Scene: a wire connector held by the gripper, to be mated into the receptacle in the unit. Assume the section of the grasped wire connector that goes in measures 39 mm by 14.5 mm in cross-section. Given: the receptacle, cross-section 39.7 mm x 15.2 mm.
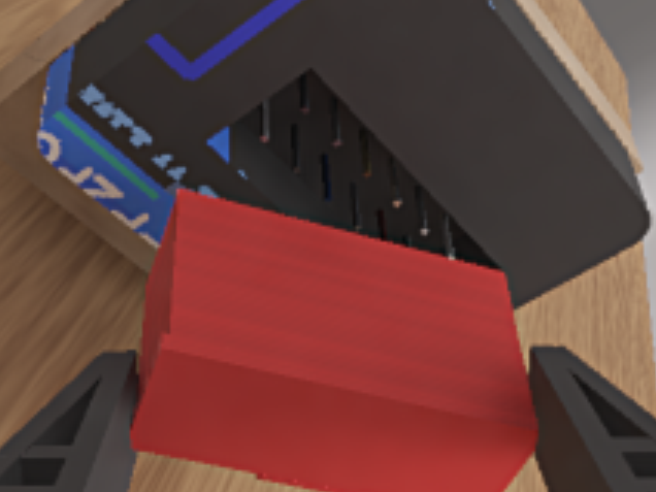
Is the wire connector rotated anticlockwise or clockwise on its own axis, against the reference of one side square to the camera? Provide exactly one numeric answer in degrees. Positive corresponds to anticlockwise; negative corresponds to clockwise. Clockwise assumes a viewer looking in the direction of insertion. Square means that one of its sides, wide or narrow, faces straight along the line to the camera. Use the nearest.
-23.3
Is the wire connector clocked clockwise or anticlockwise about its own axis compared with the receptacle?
anticlockwise
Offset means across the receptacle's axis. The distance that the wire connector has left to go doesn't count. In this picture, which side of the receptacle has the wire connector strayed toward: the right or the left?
It has strayed toward the left.
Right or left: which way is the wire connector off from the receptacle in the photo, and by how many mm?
Left, 5.3 mm
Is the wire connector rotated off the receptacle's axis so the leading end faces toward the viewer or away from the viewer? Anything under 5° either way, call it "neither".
neither
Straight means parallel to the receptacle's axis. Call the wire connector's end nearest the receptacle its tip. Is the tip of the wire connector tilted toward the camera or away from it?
away
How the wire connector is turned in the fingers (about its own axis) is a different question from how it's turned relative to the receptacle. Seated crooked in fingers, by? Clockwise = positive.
+19.9°
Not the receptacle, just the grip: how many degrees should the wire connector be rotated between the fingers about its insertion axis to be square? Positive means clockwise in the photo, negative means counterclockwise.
-19.9°
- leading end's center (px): (325, 276)
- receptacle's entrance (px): (363, 209)
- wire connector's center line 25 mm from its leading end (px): (336, 439)
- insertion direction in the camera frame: [-0.04, -0.76, 0.65]
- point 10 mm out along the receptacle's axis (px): (370, 266)
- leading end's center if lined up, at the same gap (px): (370, 266)
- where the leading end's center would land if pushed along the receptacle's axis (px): (320, 220)
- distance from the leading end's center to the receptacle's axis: 5.4 mm
